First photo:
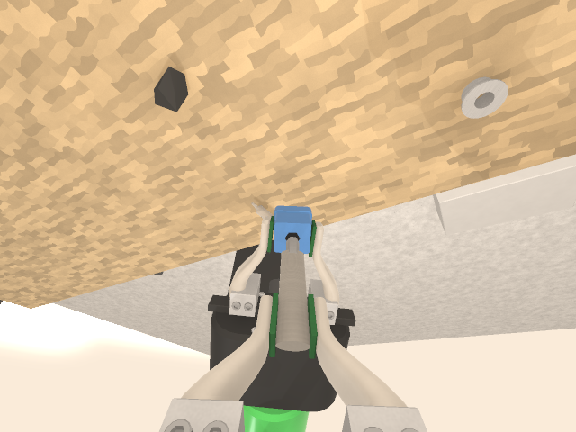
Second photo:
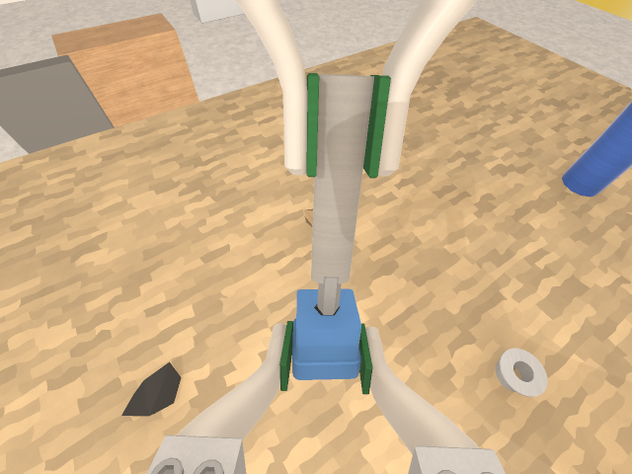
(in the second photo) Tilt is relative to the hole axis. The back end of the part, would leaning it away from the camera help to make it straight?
Yes

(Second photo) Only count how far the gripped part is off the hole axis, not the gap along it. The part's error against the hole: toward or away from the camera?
Toward
